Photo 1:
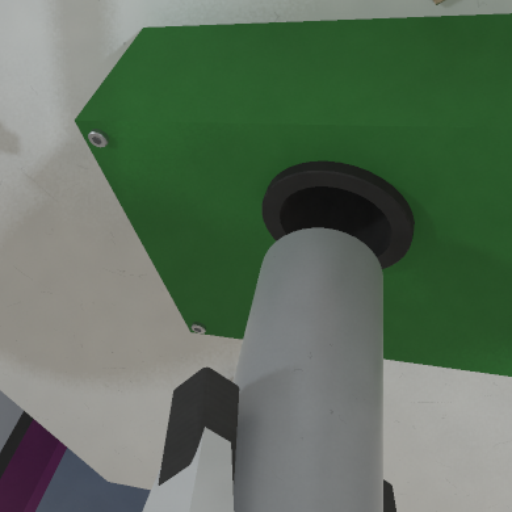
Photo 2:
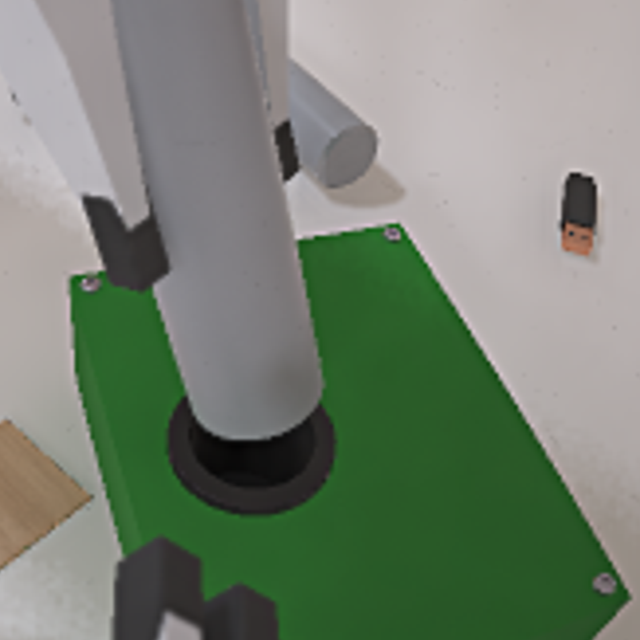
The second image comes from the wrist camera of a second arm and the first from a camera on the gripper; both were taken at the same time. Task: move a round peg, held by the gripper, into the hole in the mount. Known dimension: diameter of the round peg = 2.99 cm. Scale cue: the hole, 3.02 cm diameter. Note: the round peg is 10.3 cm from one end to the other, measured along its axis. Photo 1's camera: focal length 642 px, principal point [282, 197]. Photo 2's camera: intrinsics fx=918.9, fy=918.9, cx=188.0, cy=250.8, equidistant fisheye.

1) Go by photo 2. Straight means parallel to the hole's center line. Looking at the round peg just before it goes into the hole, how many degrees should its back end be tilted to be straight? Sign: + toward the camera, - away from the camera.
+4°
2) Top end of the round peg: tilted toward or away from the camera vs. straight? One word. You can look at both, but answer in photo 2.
away
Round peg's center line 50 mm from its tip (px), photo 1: [300, 446]
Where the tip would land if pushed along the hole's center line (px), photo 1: [335, 227]
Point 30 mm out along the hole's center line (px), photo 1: [306, 323]
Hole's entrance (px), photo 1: [334, 227]
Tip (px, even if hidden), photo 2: [258, 396]
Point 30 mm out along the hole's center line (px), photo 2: [265, 352]
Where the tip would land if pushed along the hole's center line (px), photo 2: [252, 435]
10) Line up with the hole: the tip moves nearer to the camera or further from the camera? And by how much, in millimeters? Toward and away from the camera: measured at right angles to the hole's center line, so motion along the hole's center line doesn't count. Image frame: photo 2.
0 mm
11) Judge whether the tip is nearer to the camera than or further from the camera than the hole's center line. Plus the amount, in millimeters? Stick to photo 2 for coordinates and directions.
0 mm
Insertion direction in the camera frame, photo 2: [-0.04, 0.74, 0.67]
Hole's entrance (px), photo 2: [252, 435]
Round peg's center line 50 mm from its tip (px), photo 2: [210, 213]
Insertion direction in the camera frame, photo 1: [0.27, -0.72, 0.64]
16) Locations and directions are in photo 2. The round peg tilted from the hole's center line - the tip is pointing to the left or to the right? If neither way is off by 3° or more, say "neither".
Right
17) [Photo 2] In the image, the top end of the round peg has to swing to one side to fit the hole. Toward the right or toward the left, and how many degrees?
Toward the right, 16°
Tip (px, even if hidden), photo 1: [322, 272]
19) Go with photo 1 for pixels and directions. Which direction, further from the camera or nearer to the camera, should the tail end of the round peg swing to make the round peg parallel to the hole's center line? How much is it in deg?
Further, 16°
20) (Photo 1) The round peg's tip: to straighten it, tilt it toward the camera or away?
Toward, by 16°.
